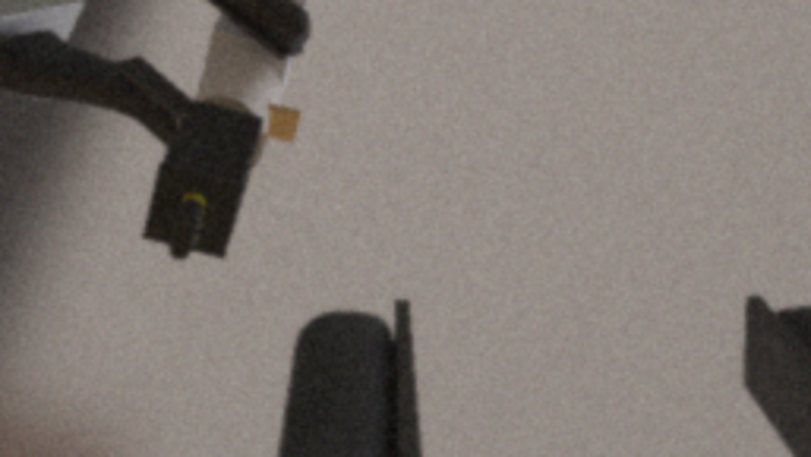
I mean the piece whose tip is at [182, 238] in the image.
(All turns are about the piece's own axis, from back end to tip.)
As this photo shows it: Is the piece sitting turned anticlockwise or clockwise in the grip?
Anticlockwise
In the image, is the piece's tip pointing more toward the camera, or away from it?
Toward
